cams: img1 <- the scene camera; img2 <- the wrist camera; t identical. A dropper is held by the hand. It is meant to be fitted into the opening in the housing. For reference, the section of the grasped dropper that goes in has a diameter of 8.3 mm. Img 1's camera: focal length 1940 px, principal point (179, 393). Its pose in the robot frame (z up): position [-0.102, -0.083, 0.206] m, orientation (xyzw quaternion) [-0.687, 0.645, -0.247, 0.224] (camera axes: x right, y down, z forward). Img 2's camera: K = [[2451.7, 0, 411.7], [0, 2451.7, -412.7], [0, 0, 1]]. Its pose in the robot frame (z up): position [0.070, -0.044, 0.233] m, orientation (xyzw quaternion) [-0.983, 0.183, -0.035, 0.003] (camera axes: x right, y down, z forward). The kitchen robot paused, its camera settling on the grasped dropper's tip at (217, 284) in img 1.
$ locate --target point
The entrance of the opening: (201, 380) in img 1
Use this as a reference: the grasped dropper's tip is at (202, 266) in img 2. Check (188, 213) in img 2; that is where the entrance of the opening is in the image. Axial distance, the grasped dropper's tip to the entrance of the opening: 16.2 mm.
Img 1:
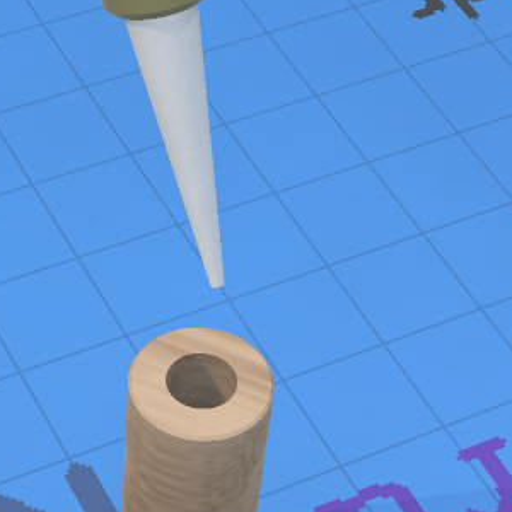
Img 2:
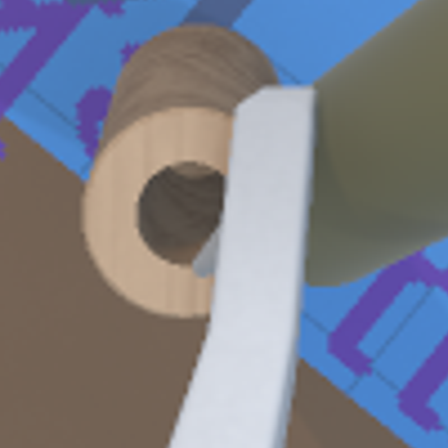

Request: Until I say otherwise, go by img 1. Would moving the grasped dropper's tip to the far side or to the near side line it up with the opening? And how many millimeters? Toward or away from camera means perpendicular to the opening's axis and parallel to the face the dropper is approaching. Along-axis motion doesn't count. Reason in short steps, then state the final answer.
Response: Img 1: tip at (217, 284), opening at (201, 380)
Img 2: tip at (202, 266), opening at (188, 213)
Let g be the gap along the axis, d the offset away from img 1's camera, and s the offset to the right in img 1
s ≈ 0.8 mm
In img 1 it looks 11.3 mm out along the axis: 0.63 g + 0.77 d = 11.3
In img 2 it looks 1.5 mm across the axis (right is positive): 0.91 d + 0.41 s = 1.5
Solving: g = 16.4 mm, d = 1.3 mm
Answer: near side, 1.3 mm
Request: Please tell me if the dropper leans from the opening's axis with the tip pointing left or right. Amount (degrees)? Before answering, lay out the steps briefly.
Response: Tip at (217, 284)
30 mm back along its center line: (167, 40)
If it were straight, that would be at (236, 91)
The difference has a component of 75.4 px left
At about 9.41 px/mm, that's 75.4 / 9.41 = 8.0 mm
Its tail end leans asin(8.0 / 30) = 15° that way, so its tip points right
Answer: right, 15 deg
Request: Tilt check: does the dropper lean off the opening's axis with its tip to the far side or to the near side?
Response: near side
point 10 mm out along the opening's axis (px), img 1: (206, 327)
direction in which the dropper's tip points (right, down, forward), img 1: [0.19, 0.85, 0.48]
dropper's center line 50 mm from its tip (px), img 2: (386, 152)
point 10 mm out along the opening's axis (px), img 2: (185, 243)
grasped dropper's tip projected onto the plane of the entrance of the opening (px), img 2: (205, 217)
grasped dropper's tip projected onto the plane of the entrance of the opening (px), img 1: (208, 373)
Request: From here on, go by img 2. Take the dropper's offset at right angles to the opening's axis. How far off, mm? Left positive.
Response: -1.5 mm
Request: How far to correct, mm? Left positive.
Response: 1.5 mm
